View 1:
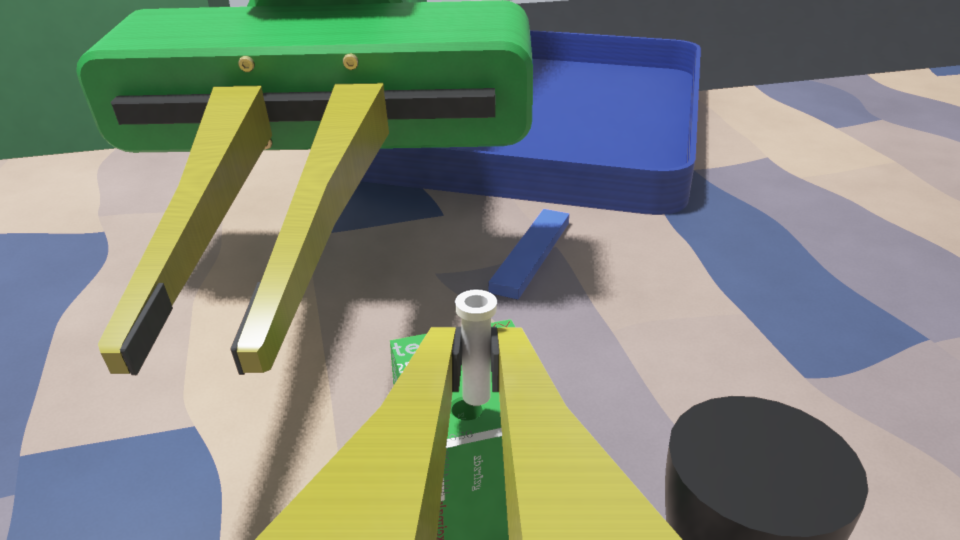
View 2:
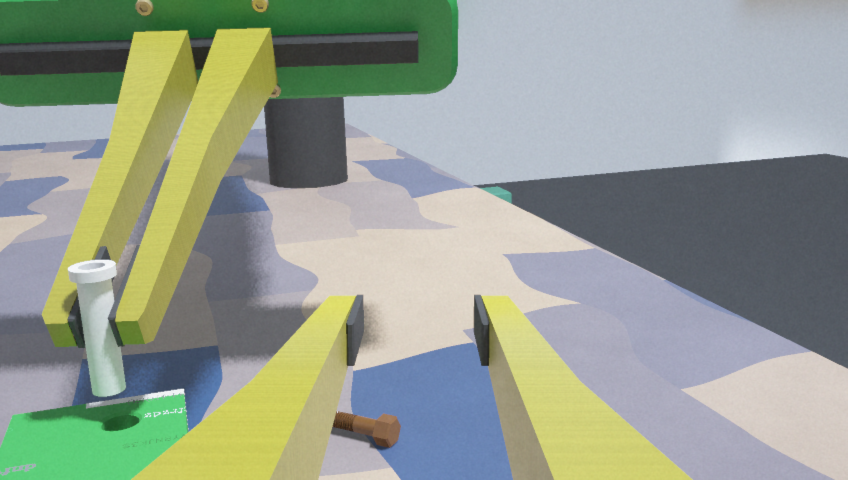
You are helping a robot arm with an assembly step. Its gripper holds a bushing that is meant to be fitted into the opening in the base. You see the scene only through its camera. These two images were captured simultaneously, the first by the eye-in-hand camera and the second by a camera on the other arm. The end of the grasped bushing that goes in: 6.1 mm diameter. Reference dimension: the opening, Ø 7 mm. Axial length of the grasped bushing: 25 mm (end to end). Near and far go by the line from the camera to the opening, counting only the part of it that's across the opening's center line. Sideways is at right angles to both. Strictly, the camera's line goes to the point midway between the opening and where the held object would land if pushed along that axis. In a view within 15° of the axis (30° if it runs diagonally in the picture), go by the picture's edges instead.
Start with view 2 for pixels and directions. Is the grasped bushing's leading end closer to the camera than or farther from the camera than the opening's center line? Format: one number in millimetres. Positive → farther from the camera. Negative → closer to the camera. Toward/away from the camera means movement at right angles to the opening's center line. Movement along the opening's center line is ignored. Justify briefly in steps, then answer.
View 2: tip at (109, 389), opening at (120, 421)
View 1: tip at (476, 396), opening at (466, 407)
Let g be the gap along the axis, d the offset away from view 2's camera, and s the offset to the right in view 2
s ≈ -1.1 mm
In view 2 it looks 6.3 mm out along the axis: 0.91 g + 0.43 d = 6.3
In view 1 it looks 2.5 mm out along the axis: 0.74 g - 0.63 d - 0.24 s = 2.5
Solving: g = 5.5 mm, d = 2.9 mm
Answer: 2.9
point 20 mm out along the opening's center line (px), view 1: (465, 336)
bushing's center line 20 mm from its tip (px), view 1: (476, 321)
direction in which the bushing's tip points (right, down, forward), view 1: [0.00, 0.85, 0.53]
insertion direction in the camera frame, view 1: [0.00, 0.85, 0.53]
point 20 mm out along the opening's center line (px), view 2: (106, 323)
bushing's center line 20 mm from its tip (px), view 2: (95, 291)
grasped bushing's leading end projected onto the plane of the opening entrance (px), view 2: (112, 415)
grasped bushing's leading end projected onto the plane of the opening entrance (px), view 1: (476, 415)
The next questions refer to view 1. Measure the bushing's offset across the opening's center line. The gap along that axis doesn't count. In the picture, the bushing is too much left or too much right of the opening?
Too much right
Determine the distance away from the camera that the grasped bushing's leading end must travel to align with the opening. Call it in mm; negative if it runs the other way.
2.4
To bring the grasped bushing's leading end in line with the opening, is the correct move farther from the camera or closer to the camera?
farther
